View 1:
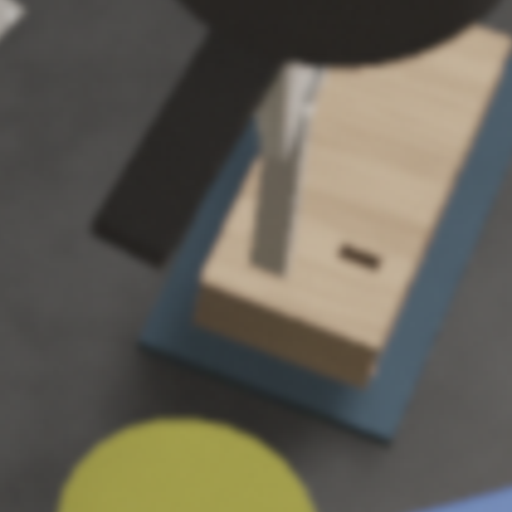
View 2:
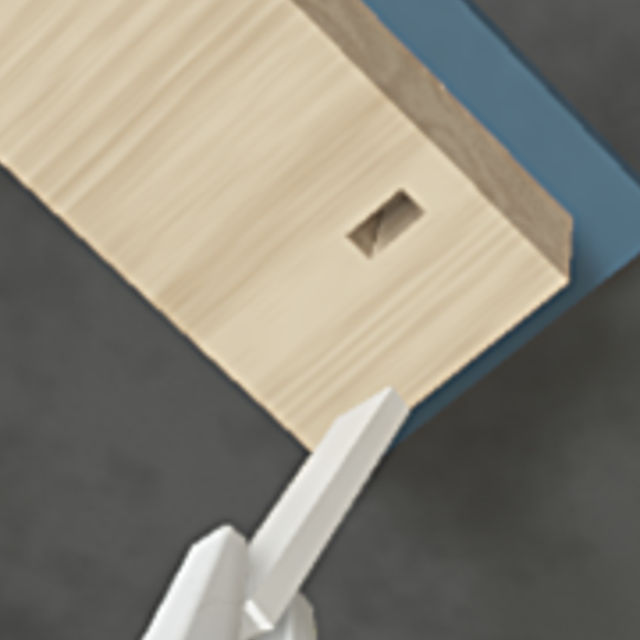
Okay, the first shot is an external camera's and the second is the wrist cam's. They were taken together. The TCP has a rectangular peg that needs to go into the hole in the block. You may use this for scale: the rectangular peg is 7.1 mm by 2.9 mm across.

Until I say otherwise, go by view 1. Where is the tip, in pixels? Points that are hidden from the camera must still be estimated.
(269, 269)
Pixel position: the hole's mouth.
(359, 257)
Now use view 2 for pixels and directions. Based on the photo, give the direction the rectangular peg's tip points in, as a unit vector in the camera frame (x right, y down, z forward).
[0.26, -0.41, 0.88]
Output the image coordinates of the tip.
(374, 411)
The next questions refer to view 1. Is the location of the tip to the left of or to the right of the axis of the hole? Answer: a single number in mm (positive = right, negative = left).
-14.5
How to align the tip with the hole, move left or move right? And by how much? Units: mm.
14.5 mm right
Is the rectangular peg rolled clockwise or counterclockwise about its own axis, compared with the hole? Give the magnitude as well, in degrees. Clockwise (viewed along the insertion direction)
6° clockwise
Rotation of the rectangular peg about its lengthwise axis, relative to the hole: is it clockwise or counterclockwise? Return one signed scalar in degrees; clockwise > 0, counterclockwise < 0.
6
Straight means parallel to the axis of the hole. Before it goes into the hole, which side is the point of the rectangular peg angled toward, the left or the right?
It's angled toward the right.
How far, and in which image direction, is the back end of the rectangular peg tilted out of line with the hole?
4° to the left
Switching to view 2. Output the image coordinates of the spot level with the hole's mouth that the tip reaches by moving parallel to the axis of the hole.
(380, 385)
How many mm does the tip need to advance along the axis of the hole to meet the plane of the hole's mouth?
5.4 mm
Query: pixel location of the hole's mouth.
(386, 224)
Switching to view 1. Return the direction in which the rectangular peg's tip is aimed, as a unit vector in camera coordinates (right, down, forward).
[0.07, 0.69, 0.72]
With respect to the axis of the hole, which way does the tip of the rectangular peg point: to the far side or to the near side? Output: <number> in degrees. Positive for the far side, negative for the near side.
-10
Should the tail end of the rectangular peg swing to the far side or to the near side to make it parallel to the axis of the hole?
near side
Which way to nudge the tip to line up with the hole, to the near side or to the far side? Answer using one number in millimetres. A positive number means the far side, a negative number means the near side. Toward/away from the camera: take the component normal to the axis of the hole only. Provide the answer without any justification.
10.4
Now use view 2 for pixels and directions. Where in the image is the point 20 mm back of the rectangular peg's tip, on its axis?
(311, 507)
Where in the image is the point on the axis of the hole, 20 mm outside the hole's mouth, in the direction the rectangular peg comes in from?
(361, 316)
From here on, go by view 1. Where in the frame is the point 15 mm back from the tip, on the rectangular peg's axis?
(277, 211)
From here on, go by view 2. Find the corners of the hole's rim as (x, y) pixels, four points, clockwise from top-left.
(345, 235), (401, 187), (427, 212), (370, 260)
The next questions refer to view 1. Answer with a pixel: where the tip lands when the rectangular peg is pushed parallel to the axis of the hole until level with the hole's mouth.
(266, 285)
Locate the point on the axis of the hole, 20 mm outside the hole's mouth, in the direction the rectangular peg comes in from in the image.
(376, 196)
